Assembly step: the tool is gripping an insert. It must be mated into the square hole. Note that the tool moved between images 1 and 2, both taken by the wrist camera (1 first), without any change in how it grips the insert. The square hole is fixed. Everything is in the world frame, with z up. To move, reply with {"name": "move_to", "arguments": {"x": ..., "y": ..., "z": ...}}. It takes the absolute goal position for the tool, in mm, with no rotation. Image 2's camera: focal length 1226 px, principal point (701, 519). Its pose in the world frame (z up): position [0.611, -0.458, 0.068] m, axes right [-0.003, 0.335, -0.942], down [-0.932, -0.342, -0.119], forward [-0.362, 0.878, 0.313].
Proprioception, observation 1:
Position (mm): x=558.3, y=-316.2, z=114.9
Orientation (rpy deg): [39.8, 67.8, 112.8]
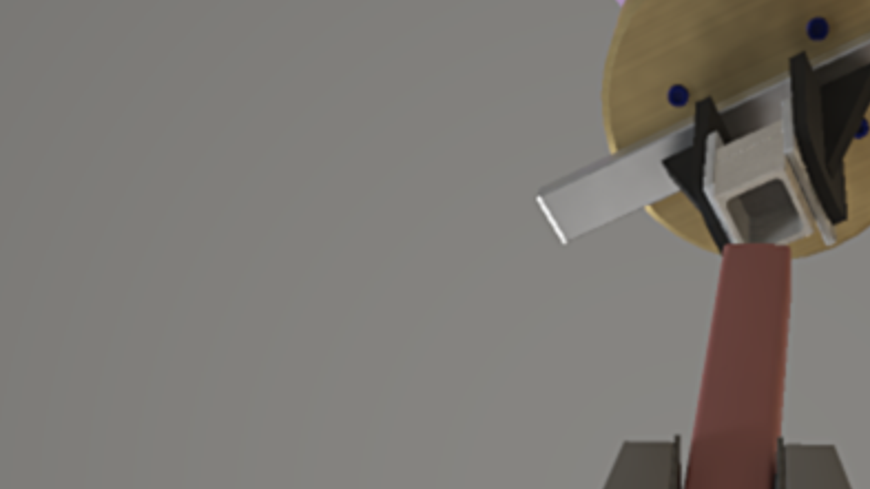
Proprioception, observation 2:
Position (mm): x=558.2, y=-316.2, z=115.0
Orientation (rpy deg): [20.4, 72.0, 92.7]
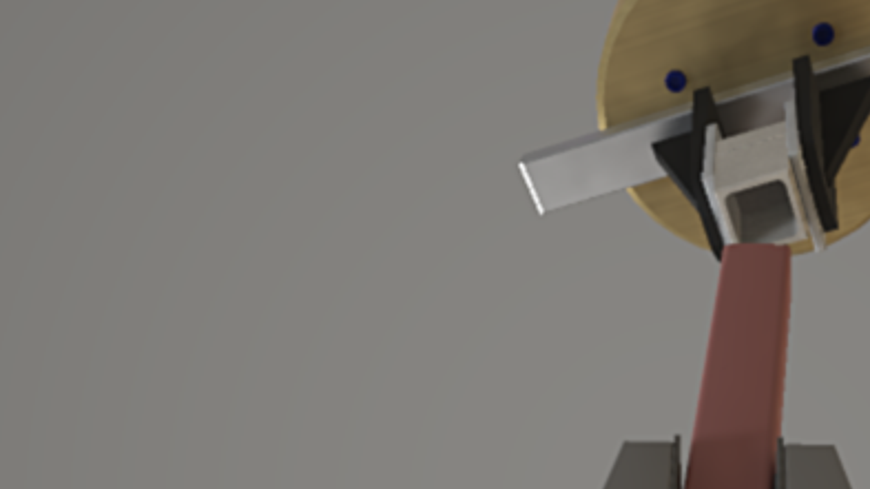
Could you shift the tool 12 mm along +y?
{"name": "move_to", "arguments": {"x": 558.2, "y": -304.2, "z": 115.0}}
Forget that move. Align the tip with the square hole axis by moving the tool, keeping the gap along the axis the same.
{"name": "move_to", "arguments": {"x": 555.0, "y": -315.0, "z": 114.4}}
